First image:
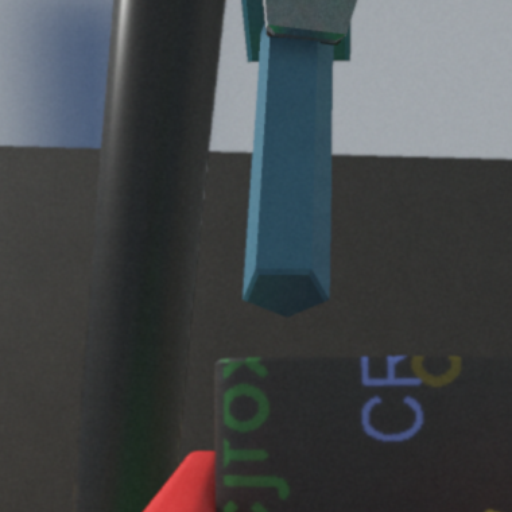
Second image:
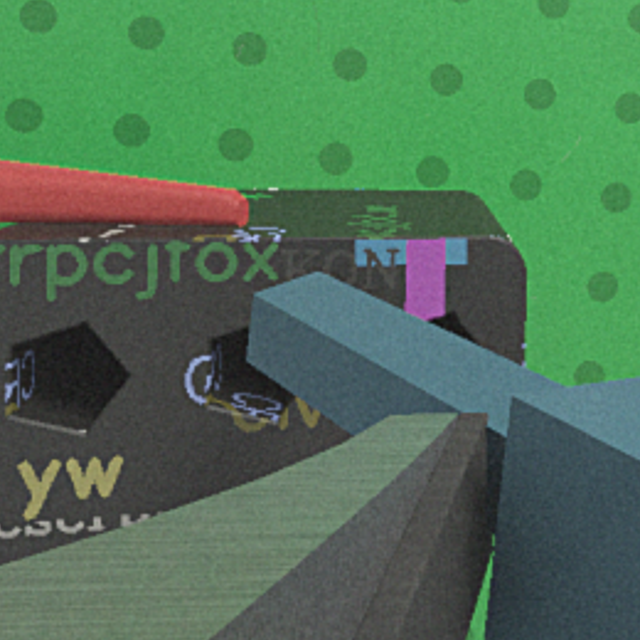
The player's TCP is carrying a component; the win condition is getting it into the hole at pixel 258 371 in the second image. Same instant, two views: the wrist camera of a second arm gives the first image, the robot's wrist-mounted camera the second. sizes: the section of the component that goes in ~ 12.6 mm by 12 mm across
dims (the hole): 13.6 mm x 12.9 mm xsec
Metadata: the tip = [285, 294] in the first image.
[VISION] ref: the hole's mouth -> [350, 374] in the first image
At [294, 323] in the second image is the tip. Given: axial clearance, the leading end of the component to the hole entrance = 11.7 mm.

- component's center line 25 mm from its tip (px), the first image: [290, 162]
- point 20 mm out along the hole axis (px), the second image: [233, 420]
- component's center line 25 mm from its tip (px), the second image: [395, 381]
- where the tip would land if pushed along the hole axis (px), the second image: [303, 302]
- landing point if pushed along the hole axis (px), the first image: [285, 376]

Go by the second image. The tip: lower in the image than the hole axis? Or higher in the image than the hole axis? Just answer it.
higher

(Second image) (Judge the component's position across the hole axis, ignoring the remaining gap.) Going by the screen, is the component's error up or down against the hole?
The error is up on the screen.

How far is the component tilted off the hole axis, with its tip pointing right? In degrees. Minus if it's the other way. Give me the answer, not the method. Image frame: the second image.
-27.9

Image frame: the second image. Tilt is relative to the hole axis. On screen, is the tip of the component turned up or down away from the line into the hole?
up

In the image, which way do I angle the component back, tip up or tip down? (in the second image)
Tip down

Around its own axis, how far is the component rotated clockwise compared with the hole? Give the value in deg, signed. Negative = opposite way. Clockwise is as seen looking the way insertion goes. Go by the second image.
4.7

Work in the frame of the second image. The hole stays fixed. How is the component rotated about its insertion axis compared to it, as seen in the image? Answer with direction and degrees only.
clockwise 4.7 degrees

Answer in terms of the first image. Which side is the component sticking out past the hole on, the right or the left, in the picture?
left

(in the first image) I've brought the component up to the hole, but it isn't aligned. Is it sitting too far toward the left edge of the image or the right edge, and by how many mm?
The left edge, 9.0 mm
